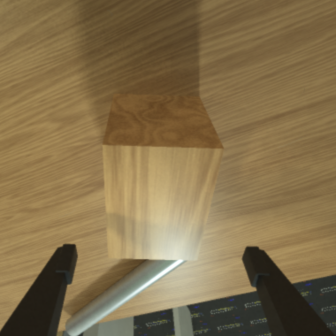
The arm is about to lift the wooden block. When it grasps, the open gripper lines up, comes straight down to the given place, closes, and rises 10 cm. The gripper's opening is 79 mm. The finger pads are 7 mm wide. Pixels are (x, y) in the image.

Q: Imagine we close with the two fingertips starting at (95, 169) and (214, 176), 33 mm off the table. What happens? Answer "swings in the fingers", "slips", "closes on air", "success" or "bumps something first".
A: success
